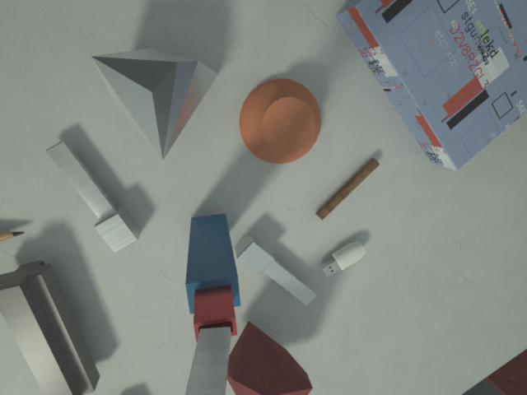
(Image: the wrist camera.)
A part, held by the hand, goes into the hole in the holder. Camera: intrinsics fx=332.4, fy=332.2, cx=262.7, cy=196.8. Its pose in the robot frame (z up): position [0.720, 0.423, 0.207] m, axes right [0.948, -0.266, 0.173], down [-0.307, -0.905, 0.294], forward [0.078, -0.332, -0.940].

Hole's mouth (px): (215, 329)
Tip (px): (215, 330)
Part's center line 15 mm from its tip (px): (210, 363)
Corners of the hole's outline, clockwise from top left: (197, 326), (232, 320), (233, 332), (199, 338)
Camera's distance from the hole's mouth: 13.4 cm
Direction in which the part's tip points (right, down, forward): [-0.02, -0.31, 0.95]
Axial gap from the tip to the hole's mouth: 1.9 mm
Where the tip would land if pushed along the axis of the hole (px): (215, 327)
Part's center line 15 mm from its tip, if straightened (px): (217, 362)
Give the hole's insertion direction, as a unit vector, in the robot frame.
[0.00, 0.00, -1.00]
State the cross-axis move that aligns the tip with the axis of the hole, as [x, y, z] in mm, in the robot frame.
[-0.2, -0.9, 0.0]
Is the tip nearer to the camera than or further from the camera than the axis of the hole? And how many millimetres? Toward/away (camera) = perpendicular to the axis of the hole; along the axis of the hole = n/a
1.0 mm nearer
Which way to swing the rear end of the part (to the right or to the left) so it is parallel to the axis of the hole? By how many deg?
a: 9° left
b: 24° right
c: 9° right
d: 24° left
c
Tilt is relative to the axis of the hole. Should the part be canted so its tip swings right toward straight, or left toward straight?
Left
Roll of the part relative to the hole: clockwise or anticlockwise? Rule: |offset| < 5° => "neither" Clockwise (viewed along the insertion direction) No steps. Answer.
neither
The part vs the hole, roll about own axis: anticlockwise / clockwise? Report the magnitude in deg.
1° anticlockwise
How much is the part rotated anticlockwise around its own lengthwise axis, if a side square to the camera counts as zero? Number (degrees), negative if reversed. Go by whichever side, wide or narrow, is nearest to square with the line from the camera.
14
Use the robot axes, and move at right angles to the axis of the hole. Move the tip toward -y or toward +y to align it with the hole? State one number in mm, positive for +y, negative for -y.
-0.9
